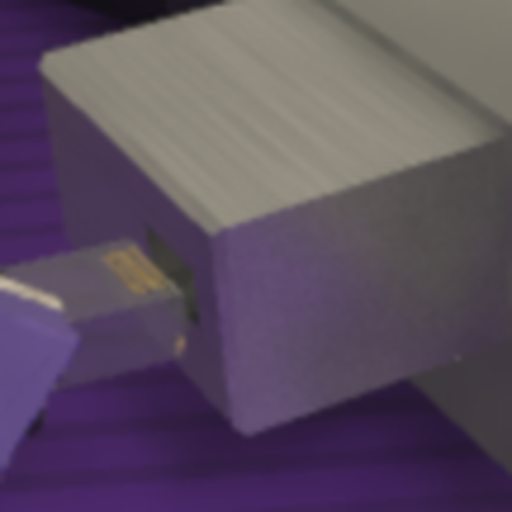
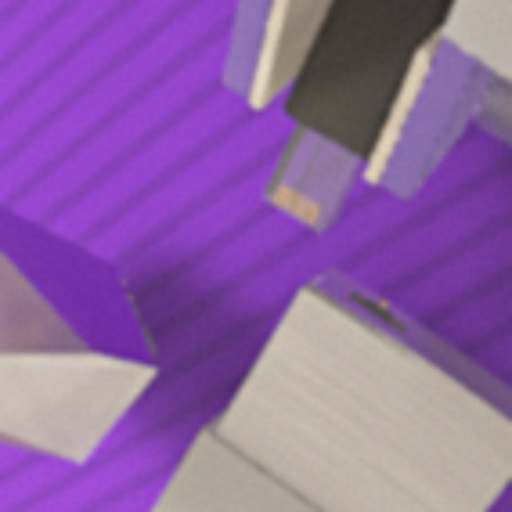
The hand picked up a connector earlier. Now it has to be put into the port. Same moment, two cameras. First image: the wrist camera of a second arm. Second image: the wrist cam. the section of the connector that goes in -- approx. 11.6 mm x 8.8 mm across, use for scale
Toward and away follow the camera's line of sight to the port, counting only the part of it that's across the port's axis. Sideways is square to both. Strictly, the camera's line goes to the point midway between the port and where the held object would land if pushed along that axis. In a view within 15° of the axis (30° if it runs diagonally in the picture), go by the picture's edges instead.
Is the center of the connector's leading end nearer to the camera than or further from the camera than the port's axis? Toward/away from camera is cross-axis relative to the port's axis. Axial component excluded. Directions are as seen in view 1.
nearer
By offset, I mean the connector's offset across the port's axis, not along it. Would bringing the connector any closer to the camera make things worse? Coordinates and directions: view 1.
Yes
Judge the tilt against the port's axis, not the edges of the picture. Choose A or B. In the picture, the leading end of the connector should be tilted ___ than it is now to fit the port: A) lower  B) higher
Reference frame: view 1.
B
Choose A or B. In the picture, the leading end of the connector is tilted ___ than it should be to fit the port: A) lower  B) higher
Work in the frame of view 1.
A
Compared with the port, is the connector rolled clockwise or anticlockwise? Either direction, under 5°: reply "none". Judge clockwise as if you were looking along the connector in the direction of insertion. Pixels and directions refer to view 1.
none
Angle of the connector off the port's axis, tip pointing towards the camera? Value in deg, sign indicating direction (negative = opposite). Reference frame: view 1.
-4.0
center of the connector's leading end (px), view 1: [157, 295]
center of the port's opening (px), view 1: [172, 274]
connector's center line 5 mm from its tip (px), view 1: [108, 308]
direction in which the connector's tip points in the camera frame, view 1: [0.88, -0.21, 0.42]
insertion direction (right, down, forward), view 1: [0.89, -0.29, 0.36]
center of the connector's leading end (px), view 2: [296, 213]
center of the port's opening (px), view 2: [377, 312]
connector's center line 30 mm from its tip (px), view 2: [374, 56]
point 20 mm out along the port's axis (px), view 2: [434, 219]
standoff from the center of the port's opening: 9 mm
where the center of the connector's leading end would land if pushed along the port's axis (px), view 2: [270, 259]
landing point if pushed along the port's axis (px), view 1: [247, 265]
